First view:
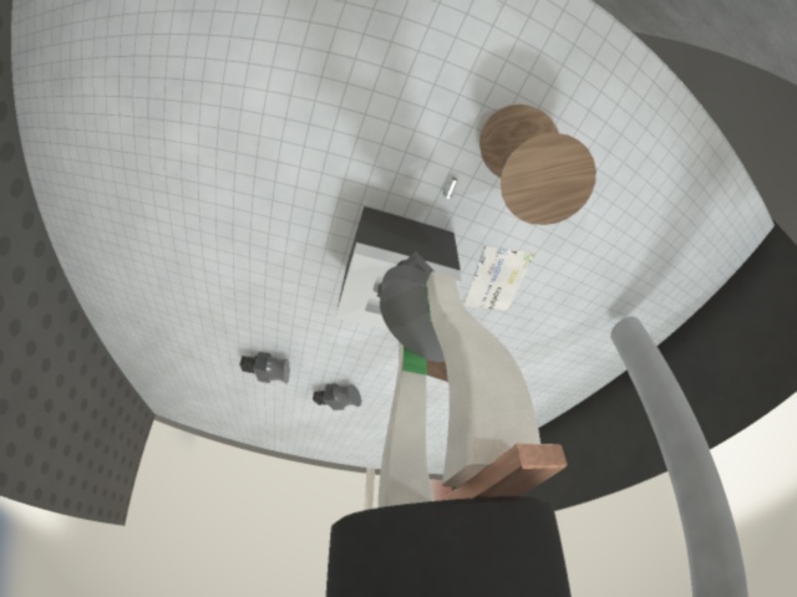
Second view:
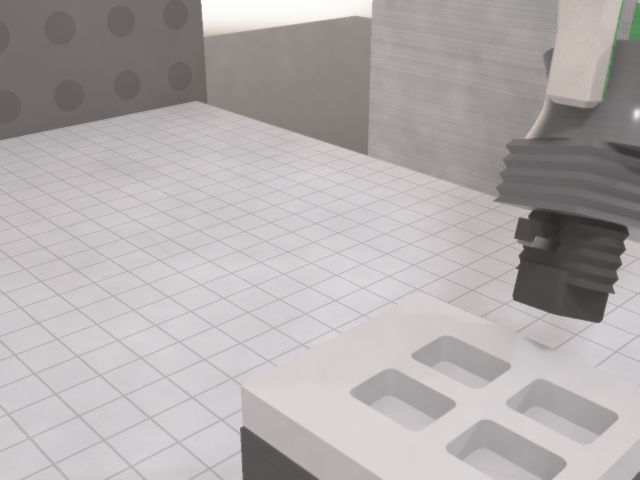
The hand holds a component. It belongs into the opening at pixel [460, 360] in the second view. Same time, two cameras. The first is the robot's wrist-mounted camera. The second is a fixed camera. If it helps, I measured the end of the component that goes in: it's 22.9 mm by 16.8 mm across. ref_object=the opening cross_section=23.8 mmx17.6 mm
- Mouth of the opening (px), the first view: (389, 287)
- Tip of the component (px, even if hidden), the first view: (416, 277)
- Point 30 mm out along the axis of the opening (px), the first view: (387, 317)
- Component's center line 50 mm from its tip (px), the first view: (421, 306)
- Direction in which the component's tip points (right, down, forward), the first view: [-0.01, -0.38, 0.93]
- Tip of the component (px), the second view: (555, 311)
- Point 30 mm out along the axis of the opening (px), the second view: (469, 263)
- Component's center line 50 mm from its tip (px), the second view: (596, 138)
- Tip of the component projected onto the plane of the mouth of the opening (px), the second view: (550, 343)
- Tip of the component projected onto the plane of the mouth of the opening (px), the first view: (416, 267)
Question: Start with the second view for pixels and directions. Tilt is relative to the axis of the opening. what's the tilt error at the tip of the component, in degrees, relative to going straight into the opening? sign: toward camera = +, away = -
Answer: +24°
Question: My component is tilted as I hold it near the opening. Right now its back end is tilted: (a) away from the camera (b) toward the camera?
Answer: a
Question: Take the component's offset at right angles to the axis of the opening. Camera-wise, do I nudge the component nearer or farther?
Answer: nearer
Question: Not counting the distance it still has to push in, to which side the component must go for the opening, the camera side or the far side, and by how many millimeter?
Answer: To the camera side, 16.3 mm.
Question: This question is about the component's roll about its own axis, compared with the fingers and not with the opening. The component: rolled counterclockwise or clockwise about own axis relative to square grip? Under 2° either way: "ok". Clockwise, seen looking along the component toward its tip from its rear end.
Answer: Clockwise
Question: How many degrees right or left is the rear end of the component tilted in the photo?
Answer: 6° right.
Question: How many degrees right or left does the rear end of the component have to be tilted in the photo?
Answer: 6° left.
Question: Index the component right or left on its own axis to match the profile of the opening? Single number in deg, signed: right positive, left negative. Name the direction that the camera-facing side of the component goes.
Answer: 29
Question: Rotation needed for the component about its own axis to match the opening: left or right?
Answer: Right
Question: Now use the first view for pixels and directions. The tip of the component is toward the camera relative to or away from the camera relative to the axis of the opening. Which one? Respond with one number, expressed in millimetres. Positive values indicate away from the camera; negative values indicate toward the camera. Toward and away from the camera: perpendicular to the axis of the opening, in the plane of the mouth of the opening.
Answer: -21.2
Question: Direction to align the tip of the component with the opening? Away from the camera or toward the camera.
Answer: Away
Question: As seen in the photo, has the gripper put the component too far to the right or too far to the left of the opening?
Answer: It has put it too far to the right.
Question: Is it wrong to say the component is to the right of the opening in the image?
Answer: No
